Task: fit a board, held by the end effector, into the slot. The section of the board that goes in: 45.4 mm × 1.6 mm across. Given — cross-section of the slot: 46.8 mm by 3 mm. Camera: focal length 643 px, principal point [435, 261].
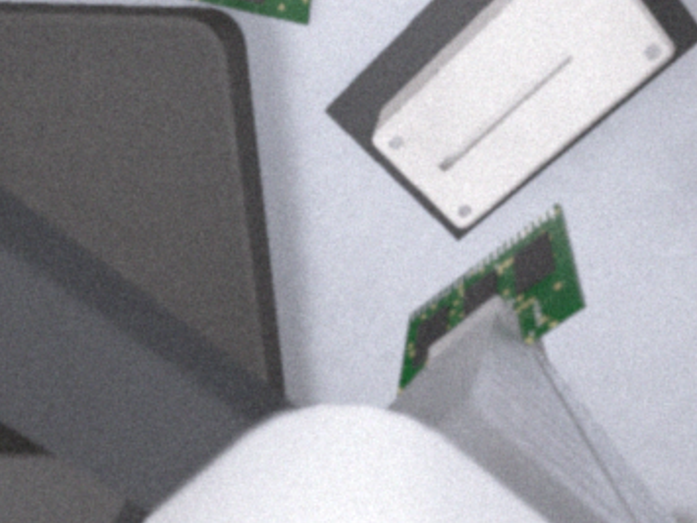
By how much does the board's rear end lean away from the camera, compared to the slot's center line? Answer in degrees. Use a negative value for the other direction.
2

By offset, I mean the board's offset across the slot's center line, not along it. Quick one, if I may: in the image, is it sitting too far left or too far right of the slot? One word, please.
left

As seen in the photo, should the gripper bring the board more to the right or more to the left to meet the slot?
It should bring it more to the right.

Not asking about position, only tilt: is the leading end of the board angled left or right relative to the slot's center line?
right

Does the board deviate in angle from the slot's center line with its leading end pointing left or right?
right

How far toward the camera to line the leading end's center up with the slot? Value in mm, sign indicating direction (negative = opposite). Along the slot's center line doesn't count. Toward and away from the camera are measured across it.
20.0

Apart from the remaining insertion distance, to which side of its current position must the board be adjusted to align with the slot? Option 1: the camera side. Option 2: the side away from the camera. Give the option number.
1

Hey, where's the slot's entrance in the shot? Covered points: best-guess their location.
[503, 114]

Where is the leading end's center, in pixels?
[481, 263]

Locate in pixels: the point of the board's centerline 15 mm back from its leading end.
[481, 300]

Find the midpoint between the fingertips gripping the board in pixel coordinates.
[485, 343]

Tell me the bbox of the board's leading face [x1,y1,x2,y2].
[410, 202, 561, 316]

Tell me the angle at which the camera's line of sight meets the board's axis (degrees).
31 deg

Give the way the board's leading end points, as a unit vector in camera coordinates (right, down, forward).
[0.06, -0.52, 0.85]

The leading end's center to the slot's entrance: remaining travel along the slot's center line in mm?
45.0 mm

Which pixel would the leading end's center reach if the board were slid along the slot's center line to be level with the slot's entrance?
[473, 189]

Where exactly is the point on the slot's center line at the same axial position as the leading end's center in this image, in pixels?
[520, 172]
